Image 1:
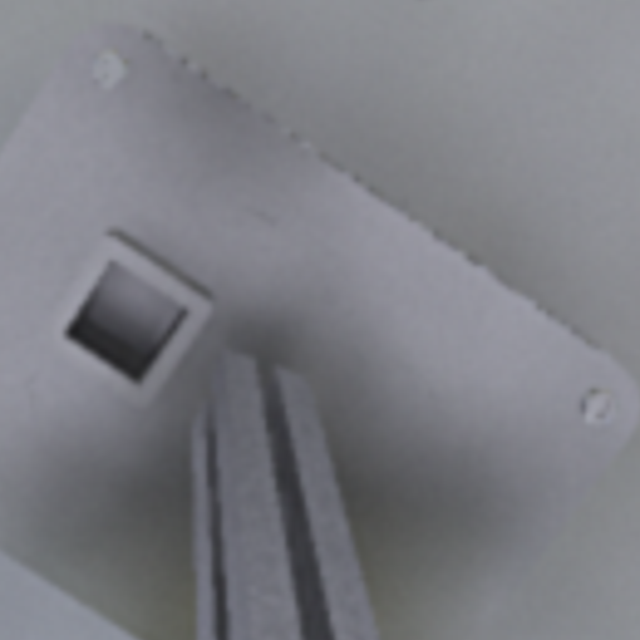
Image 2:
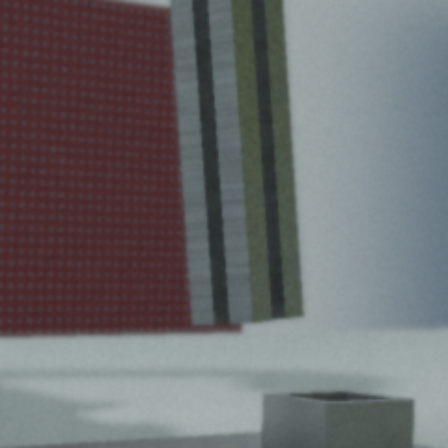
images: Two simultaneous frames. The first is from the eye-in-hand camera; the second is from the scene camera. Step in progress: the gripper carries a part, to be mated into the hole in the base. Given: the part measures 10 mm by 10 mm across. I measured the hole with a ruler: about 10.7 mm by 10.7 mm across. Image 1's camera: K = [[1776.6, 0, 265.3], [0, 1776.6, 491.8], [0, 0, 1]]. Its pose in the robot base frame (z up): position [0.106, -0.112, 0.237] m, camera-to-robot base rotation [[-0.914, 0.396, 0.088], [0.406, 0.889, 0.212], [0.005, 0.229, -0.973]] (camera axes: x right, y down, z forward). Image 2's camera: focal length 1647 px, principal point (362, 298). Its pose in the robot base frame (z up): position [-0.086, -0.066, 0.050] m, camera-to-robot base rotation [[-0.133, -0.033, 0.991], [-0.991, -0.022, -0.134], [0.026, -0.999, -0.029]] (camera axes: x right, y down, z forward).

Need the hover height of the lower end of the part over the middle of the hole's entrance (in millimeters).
10.3 mm

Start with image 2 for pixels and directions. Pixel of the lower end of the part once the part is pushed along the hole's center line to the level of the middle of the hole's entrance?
(246, 402)

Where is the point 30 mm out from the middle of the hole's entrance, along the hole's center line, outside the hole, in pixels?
(344, 170)

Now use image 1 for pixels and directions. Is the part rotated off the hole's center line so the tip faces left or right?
Left

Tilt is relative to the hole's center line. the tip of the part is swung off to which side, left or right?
left

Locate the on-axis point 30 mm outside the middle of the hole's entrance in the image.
(104, 363)

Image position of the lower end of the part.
(249, 403)

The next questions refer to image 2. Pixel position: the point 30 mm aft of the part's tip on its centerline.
(232, 81)

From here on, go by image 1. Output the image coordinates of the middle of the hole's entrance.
(125, 322)

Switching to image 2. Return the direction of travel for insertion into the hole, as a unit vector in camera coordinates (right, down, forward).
[-0.03, 1.00, 0.03]

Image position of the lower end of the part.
(248, 321)

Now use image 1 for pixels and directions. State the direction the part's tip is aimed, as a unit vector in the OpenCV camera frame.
[-0.05, -0.31, 0.95]

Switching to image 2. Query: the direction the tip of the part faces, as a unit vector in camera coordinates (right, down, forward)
[0.06, 1.00, 0.05]

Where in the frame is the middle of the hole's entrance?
(338, 396)

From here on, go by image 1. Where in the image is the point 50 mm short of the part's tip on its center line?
(271, 556)

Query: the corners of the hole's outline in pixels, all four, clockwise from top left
(112, 258), (189, 310), (139, 385), (62, 334)

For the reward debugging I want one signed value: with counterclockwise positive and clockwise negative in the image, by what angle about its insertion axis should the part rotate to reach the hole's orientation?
-14°

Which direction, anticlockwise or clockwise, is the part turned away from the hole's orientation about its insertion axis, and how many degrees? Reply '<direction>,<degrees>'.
anticlockwise,14

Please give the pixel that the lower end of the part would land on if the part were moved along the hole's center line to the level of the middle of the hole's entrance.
(249, 387)

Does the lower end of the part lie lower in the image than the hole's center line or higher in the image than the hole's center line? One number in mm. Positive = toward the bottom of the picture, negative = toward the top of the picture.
7.7

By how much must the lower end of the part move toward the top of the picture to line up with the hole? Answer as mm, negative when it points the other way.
7.7

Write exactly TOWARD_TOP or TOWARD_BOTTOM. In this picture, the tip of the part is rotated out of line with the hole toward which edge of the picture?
TOWARD_TOP

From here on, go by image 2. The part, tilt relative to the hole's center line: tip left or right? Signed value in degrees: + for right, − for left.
5

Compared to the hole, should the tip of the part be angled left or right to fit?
Left.
